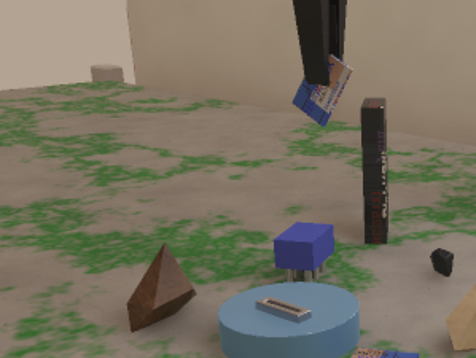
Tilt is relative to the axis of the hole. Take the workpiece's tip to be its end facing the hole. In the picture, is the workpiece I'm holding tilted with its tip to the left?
Yes

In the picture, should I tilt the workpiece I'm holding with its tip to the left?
No

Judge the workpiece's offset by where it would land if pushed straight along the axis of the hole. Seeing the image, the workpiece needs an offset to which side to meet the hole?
The left

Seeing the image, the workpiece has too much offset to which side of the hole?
The right

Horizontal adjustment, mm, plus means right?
-18.5 mm

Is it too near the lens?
No

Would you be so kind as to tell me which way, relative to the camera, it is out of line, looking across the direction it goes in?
Away from the camera

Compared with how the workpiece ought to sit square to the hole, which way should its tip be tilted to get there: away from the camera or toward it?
Toward it

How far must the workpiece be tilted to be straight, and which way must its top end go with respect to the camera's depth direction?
7 degrees, top end away from the camera
